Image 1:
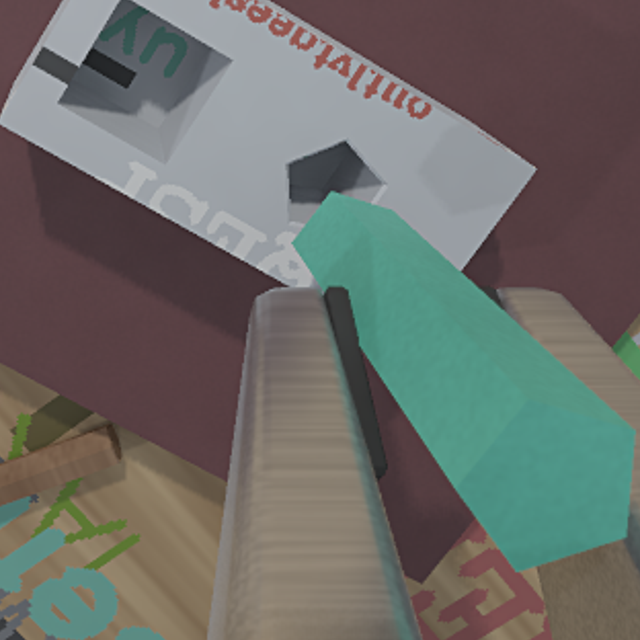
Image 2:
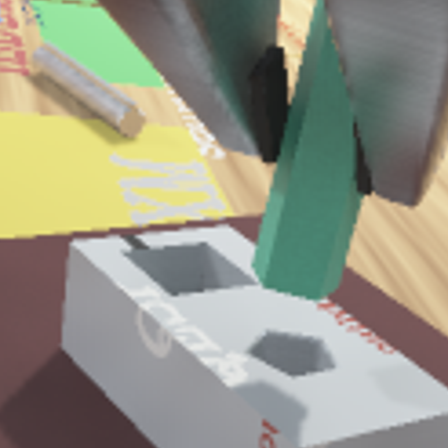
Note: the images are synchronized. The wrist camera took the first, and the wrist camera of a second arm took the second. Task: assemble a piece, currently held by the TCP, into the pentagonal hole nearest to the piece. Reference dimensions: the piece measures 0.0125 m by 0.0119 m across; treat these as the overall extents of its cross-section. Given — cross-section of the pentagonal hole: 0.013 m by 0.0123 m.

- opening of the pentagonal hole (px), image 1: (332, 190)
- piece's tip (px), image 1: (346, 242)
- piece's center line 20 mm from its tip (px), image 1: (418, 327)
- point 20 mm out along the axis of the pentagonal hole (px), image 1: (384, 266)
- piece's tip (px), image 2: (293, 281)
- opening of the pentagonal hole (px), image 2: (292, 352)
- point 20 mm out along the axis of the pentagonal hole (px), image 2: (319, 224)
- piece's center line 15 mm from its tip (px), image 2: (320, 178)
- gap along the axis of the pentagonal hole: 11 mm
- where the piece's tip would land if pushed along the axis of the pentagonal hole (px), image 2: (279, 353)
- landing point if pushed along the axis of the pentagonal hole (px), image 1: (320, 201)
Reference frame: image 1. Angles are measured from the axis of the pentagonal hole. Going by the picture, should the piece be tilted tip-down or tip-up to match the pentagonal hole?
tip-up
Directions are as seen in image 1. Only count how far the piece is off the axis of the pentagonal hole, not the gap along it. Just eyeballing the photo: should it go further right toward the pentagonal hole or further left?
It should go further right.
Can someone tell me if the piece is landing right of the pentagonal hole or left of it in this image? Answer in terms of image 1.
It's landing left of it.
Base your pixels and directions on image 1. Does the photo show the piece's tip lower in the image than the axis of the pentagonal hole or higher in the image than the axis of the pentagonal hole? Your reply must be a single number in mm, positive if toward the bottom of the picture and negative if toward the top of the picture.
2
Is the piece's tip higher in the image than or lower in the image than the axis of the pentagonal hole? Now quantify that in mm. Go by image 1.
2 mm lower
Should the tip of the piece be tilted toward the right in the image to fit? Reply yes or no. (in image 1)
yes
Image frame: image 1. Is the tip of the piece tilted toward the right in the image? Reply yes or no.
no
